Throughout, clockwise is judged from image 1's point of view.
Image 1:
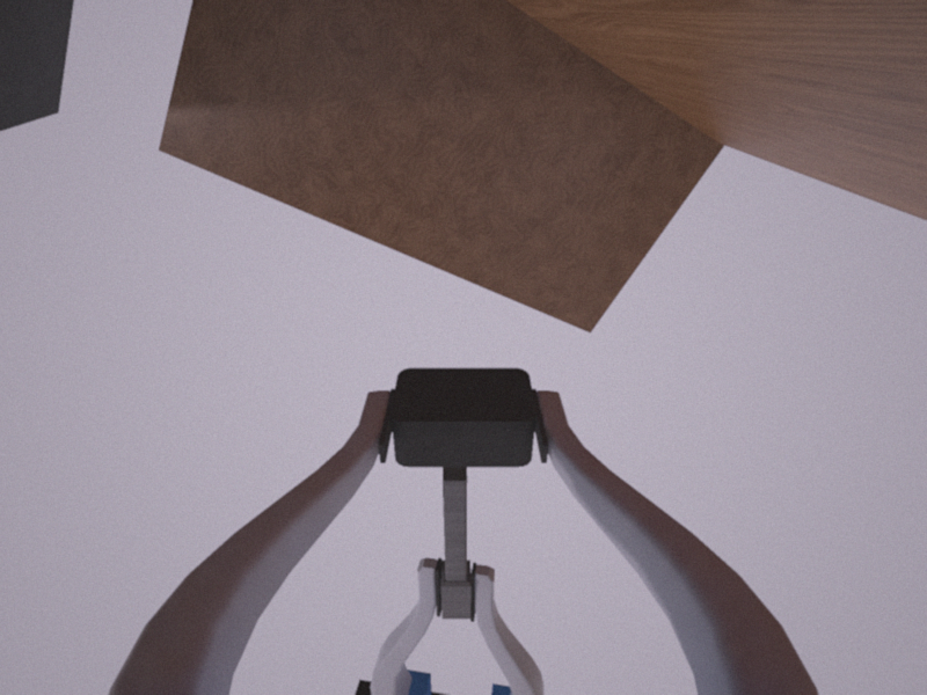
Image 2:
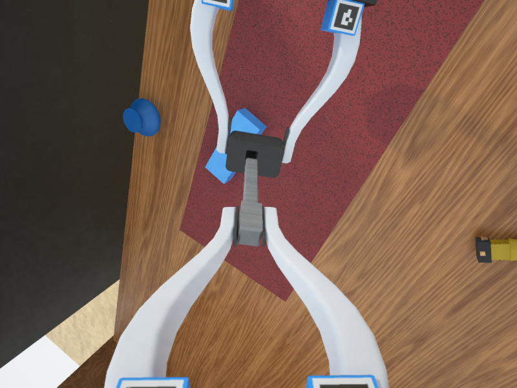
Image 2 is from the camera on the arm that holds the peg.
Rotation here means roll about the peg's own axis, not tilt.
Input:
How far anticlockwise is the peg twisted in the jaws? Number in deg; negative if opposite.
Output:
9.0
